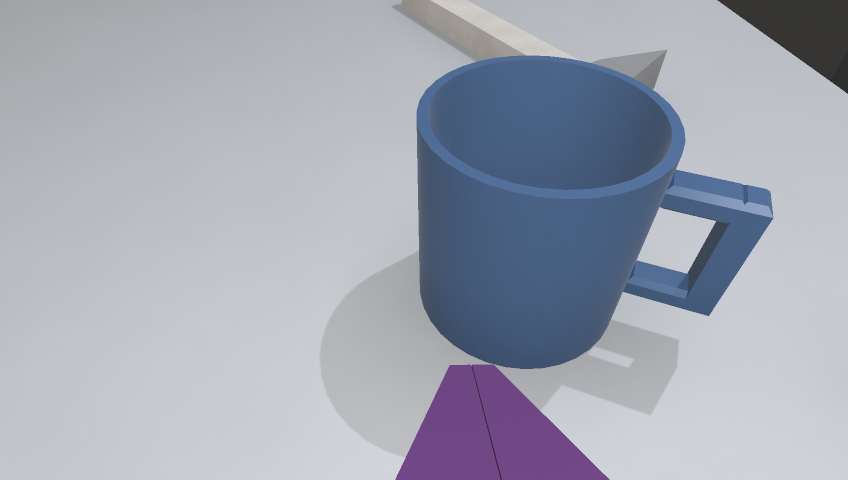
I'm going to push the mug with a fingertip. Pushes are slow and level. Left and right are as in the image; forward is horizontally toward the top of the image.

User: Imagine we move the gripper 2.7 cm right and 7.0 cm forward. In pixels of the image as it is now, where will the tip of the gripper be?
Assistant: [543, 188]

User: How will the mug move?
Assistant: It slides along with almost no turn.

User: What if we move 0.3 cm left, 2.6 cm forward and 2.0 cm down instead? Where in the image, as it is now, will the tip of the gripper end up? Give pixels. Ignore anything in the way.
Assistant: [450, 346]

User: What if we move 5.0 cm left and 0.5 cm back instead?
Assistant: [232, 420]

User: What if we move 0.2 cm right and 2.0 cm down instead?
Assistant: [473, 437]

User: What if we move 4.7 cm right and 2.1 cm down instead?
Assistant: [659, 437]

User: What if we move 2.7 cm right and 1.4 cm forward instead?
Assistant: [579, 338]

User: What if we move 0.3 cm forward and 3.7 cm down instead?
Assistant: [461, 453]

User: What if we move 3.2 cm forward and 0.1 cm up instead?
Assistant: [462, 279]
